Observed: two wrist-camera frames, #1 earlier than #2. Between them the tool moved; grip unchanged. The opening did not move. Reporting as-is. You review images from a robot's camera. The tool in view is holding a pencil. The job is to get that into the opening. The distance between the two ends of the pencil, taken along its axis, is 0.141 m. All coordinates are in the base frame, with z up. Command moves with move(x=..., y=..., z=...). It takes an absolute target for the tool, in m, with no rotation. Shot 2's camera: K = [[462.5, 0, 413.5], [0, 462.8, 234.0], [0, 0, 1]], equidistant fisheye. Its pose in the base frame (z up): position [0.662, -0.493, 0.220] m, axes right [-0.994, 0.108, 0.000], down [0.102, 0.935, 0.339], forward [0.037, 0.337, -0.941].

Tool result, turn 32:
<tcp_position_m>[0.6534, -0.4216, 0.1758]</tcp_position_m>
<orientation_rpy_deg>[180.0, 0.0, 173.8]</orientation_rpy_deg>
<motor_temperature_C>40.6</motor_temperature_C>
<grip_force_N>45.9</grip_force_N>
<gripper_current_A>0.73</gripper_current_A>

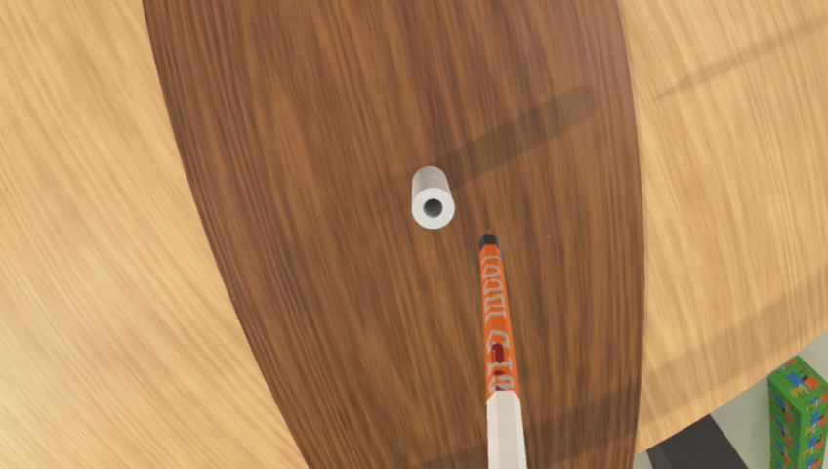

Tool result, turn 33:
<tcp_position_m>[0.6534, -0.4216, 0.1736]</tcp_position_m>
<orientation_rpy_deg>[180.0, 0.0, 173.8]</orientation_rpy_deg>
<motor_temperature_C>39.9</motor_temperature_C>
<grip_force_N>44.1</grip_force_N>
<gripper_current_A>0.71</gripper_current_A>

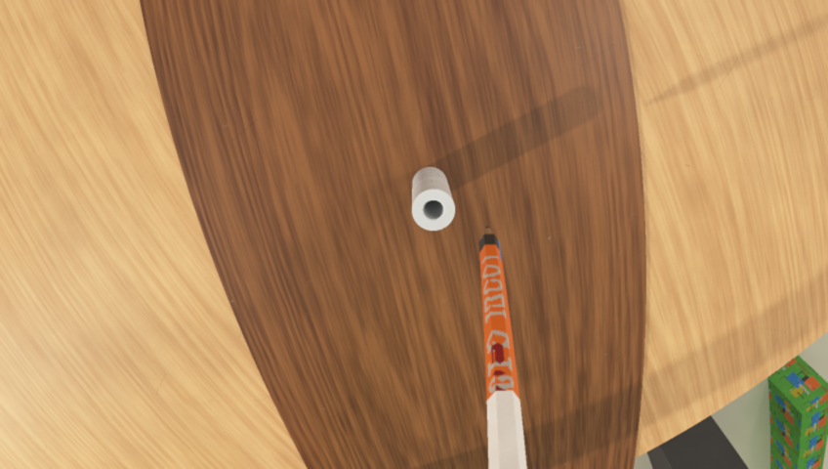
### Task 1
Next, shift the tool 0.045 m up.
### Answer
move(x=0.6534, y=-0.4216, z=0.2186)
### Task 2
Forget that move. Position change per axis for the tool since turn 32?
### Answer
[0.0000, 0.0000, -0.0022]
